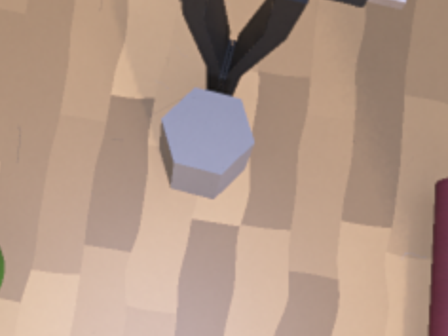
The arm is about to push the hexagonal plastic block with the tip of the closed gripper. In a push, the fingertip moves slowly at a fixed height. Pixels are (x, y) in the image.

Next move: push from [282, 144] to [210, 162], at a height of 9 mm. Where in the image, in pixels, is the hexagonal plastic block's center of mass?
[204, 145]

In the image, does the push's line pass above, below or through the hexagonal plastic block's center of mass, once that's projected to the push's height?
Below it

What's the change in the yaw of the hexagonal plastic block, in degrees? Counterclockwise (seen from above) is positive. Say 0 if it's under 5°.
-31
